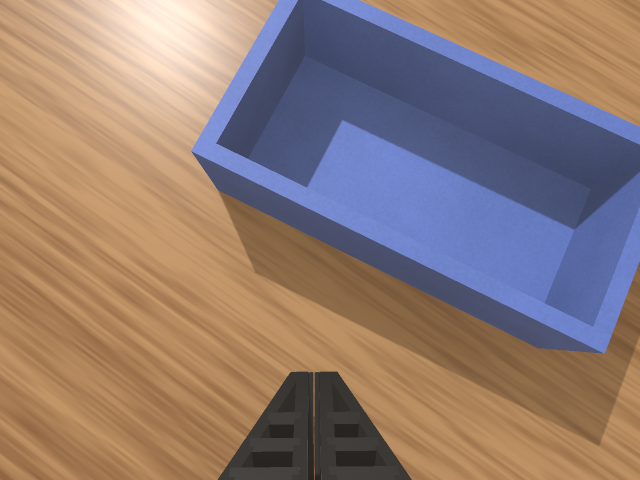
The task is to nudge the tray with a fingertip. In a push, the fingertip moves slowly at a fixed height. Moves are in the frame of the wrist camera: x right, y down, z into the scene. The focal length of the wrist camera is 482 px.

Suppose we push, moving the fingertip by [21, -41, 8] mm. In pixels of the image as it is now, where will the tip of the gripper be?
[396, 214]

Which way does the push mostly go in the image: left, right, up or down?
up

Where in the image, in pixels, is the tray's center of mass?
[420, 175]

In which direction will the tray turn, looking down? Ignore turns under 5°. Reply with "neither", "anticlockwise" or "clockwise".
neither
